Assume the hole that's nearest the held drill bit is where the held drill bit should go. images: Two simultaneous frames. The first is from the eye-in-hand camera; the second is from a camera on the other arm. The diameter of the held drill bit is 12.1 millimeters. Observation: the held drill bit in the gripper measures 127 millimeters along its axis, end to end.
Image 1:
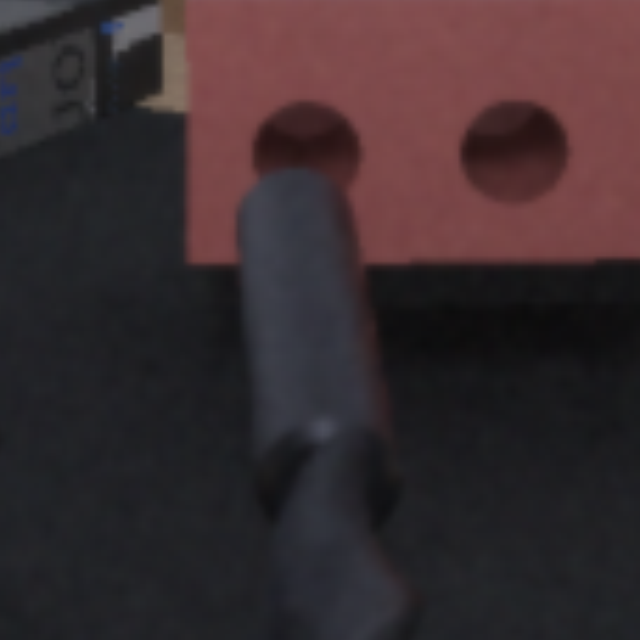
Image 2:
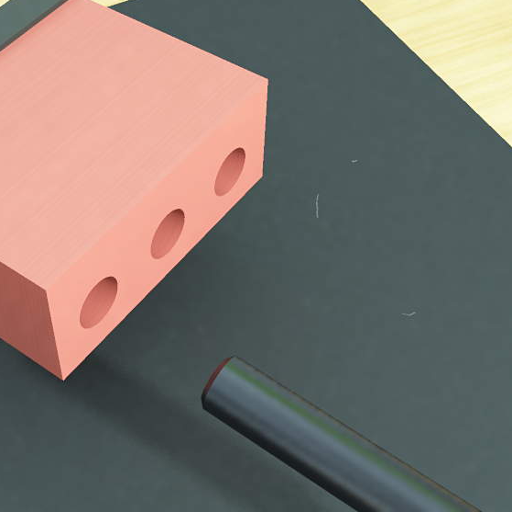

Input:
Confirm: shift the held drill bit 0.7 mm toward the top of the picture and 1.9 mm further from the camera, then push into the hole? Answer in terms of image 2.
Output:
No. Tilt the held drill bit's tail end 7° nearer to the camera, pivoting on its leading end. Then make that move, and guide it straight in.
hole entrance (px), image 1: [306, 154]
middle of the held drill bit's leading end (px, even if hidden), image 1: [294, 218]
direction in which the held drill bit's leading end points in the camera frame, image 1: [-0.08, -0.23, 0.97]
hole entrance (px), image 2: [99, 302]
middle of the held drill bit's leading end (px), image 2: [215, 379]
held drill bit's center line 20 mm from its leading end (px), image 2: [304, 437]
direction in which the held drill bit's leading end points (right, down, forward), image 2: [-0.80, -0.49, 0.33]
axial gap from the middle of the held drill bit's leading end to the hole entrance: 30.7 mm
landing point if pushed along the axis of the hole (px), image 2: [93, 303]
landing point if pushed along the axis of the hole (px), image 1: [292, 142]

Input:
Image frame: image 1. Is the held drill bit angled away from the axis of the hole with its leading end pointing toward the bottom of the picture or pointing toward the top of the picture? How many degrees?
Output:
7° up

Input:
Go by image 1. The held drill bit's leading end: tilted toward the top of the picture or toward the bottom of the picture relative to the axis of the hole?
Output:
up

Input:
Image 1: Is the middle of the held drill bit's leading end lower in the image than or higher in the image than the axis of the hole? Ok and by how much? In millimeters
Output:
1.3 mm higher

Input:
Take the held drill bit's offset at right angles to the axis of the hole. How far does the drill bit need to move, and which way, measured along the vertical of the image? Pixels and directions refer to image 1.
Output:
1.3 mm toward the bottom
